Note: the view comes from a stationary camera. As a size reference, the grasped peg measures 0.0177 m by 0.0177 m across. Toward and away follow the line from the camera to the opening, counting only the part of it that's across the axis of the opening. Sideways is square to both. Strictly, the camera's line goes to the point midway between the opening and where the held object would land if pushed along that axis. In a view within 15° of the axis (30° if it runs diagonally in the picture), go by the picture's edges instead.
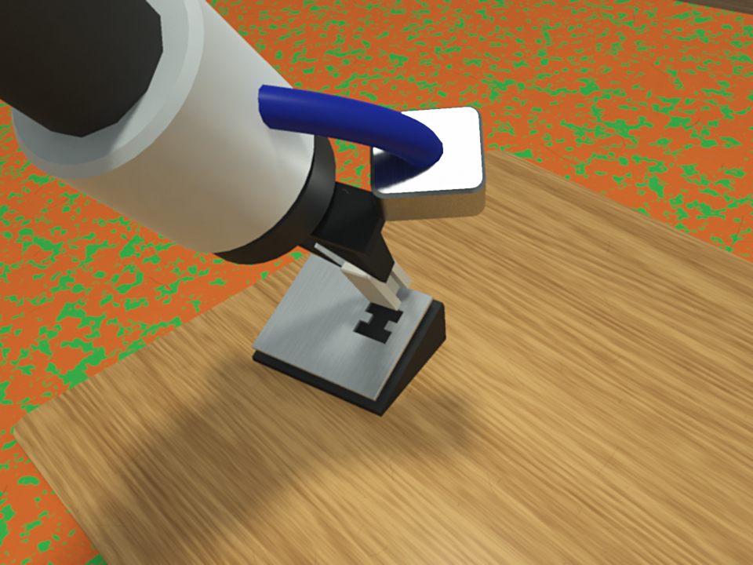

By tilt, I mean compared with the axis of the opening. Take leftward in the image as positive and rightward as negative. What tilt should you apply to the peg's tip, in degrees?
8°
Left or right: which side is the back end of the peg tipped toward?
Left
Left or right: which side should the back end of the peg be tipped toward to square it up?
Right
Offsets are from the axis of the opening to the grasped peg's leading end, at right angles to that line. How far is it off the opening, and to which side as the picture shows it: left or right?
13 mm to the right
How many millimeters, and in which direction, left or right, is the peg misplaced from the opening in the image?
13 mm, right
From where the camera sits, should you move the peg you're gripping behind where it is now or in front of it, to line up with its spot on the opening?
In front
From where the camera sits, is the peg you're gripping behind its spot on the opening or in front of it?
Behind
